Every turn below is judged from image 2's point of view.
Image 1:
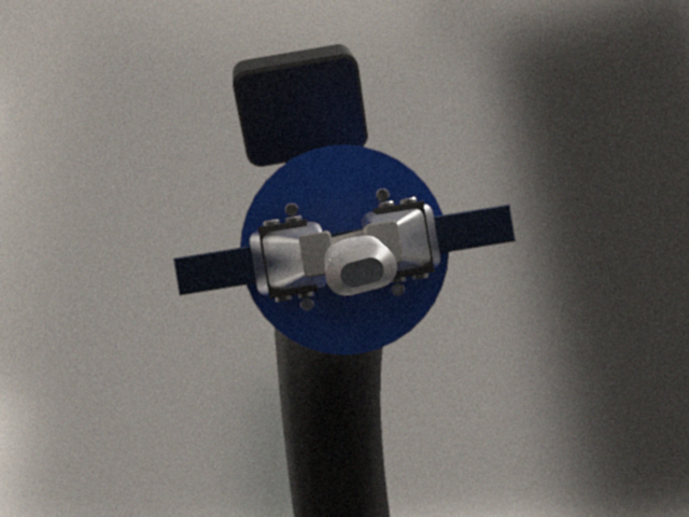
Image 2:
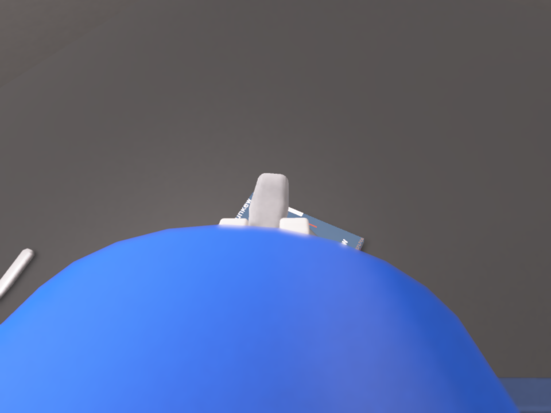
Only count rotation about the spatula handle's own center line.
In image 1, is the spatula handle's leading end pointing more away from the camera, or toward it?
toward
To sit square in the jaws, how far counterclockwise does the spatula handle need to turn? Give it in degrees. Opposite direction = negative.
5
